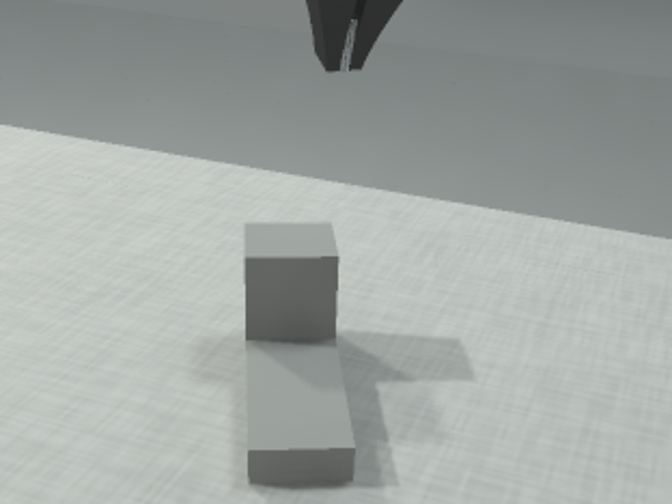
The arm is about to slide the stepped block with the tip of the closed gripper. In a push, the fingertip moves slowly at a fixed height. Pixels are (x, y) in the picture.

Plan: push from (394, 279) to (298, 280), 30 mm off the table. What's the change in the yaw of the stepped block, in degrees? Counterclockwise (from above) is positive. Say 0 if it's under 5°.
20
